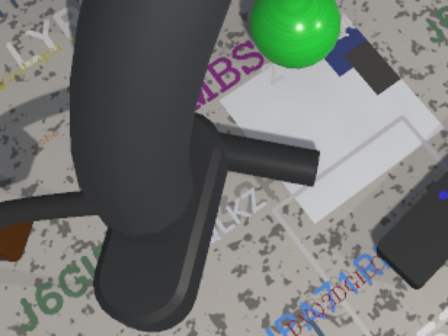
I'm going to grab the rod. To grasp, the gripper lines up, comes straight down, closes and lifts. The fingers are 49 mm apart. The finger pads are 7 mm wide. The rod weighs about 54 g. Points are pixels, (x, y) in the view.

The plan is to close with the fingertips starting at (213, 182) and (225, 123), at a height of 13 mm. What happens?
It's held firmly, and lifts cleanly.
